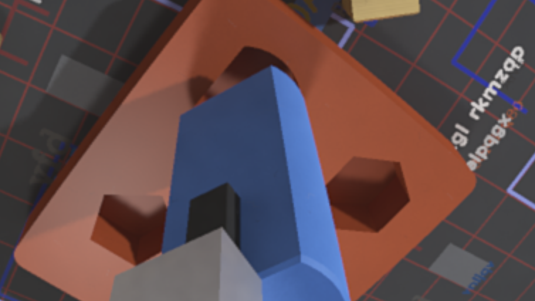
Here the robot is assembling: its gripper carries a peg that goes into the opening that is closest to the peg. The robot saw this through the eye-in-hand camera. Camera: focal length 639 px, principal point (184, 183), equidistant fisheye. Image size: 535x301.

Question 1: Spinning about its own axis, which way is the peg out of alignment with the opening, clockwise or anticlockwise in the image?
It's out clockwise.
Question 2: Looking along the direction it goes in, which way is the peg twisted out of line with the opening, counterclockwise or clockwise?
It's twisted 20.9° clockwise out of line.
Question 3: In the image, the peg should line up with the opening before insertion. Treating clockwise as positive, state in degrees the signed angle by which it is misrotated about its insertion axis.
+20.9°
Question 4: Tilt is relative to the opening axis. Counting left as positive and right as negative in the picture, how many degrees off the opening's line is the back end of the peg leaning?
2.7°
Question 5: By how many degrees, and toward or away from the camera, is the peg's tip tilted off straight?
2.3 degrees, toward the camera.
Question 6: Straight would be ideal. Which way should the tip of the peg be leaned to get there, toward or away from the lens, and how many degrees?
Away from the lens, 2.3°
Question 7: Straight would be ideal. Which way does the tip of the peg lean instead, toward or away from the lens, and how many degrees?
Toward the lens, 2.3°
